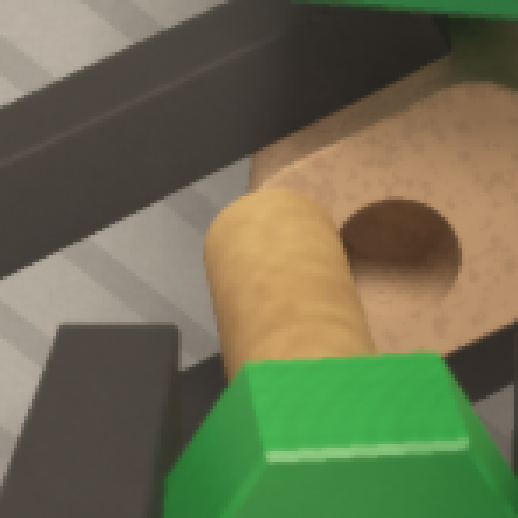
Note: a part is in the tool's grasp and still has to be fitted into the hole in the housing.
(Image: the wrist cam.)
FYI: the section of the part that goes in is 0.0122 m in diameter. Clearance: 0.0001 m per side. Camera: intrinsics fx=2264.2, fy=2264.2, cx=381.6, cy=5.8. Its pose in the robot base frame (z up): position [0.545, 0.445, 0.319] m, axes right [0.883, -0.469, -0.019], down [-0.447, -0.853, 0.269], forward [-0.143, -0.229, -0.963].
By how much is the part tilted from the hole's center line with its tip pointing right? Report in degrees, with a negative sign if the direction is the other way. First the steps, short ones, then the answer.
Tip at (270, 245)
30 mm back along its center line: (320, 436)
If it were straight, that would be at (256, 409)
The difference has a component of 63.6 px right
At about 12.99 px/mm, that's 63.6 / 12.99 = 4.9 mm
Its tail end leans asin(4.9 / 30) = 9° that way, so its tip points left
Answer: -9
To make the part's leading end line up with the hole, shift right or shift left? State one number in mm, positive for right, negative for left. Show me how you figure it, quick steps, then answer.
Tip at (270, 245), hole at (396, 258)
Gap along the axis ≈ 12.4 mm
Pushed straight in, it lands at (275, 190)
Its miss has a component of 122.5 px left
Scale that way ≈ 10.53 px/mm
Offset = 122.5 / 10.53 = 11.6 mm
Answer: 11.6
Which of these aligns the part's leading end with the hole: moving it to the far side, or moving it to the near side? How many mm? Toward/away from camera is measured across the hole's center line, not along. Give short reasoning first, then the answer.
Tip at (270, 245), hole at (396, 258)
Gap along the axis ≈ 12.4 mm
Pushed straight in, it lands at (275, 190)
Its miss has a component of 66.0 px to the near side
Scale that way ≈ 9.65 px/mm
Offset = 66.0 / 9.65 = 6.8 mm
Answer: 6.8 mm to the far side
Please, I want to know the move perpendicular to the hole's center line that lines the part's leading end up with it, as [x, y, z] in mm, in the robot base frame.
[6.8, -11.6, -0.7]
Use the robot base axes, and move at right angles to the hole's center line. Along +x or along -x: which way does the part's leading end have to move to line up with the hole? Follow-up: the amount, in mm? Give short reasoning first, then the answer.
Move right ≈ 11.6 mm, along [0.87, -0.49, -0.03]
Move to the far side ≈ 6.8 mm, along [-0.49, -0.87, -0.05]
x: 11.6 × 0.87 + 6.8 × -0.49 = 6.8 mm
Answer: 6.8 mm +x
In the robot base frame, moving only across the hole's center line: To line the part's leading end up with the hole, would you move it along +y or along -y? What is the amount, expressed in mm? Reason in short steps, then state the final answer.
Move right ≈ 11.6 mm, along [0.87, -0.49, -0.03]
Move to the far side ≈ 6.8 mm, along [-0.49, -0.87, -0.05]
y: 11.6 × -0.49 + 6.8 × -0.87 = -11.6 mm
Answer: 11.6 mm -y
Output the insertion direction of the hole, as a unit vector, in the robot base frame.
[0.00, 0.06, -1.00]
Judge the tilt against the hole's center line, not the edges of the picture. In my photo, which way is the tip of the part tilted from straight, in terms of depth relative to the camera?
Toward the camera
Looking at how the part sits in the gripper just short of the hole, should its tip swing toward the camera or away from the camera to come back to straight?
Its tip should swing 5° away from the camera.
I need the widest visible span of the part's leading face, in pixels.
121
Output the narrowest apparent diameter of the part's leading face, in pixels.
103
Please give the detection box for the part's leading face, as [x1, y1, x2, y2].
[211, 192, 329, 297]
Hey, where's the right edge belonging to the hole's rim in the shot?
(461, 259)
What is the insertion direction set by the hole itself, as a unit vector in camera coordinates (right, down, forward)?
[-0.01, -0.32, 0.95]
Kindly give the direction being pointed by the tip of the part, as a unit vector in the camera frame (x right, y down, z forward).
[-0.17, -0.40, 0.90]
